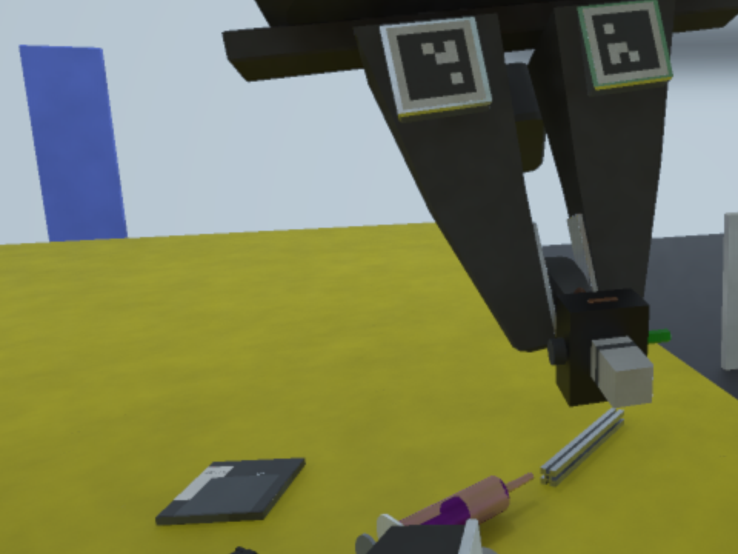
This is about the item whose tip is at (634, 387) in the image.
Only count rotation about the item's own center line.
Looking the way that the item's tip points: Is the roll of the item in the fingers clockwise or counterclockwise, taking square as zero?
Counterclockwise

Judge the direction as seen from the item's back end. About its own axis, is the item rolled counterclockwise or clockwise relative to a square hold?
Counterclockwise

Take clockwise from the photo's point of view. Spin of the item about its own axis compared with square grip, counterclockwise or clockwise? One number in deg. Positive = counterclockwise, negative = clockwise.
-8.2
